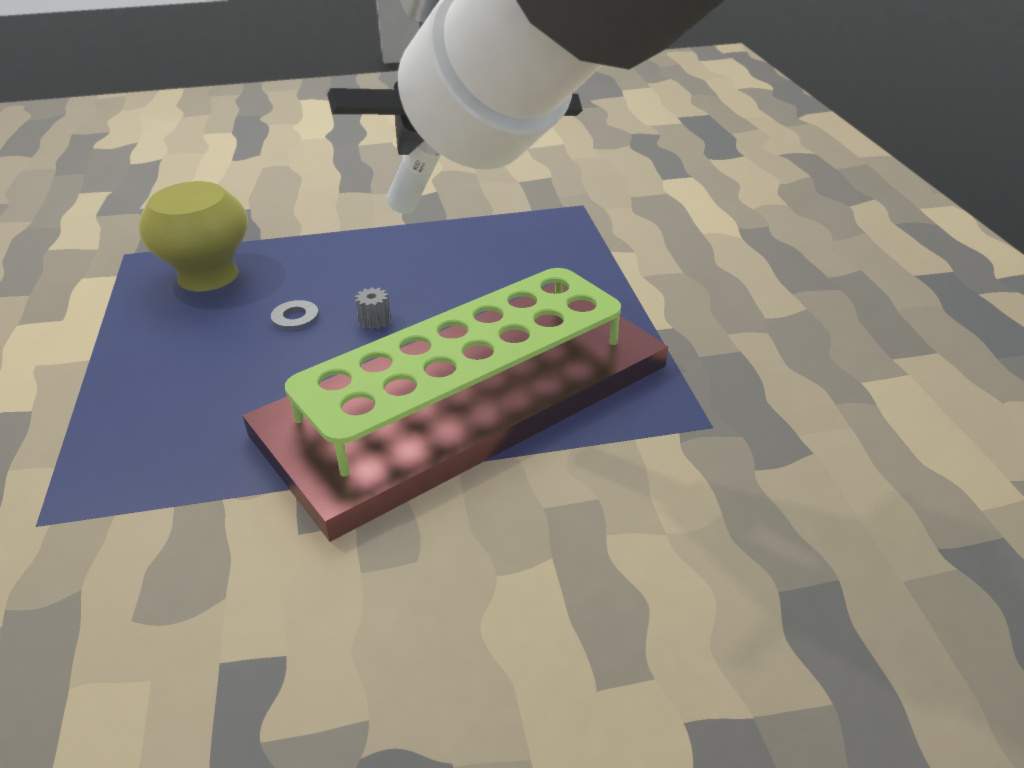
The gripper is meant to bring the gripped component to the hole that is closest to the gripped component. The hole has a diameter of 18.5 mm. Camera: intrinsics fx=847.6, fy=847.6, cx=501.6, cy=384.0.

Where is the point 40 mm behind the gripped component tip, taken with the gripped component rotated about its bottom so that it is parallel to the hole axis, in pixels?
[392, 128]
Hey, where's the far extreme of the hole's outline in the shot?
[414, 335]
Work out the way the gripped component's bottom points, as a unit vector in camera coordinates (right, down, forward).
[-0.39, 0.47, 0.79]
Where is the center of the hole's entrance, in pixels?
[415, 344]
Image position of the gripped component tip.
[400, 202]
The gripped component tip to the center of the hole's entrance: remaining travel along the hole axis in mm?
88 mm
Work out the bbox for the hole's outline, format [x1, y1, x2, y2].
[399, 335, 431, 354]
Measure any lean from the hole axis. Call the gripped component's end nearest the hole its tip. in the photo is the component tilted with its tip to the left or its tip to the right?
left
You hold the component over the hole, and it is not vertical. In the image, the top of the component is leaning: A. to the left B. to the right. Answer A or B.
B
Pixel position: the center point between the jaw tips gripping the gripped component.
[422, 151]
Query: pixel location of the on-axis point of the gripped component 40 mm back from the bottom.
[425, 149]
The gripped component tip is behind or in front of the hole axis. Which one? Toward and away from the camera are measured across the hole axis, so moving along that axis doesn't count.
Behind
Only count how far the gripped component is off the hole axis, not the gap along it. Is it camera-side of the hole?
No.
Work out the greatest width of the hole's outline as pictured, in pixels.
32 px
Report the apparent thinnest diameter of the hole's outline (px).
18 px
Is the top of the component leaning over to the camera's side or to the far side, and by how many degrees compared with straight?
To the camera's side, 24 degrees.
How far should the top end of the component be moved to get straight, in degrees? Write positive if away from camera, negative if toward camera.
+24°
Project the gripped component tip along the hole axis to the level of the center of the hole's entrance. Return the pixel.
[415, 341]
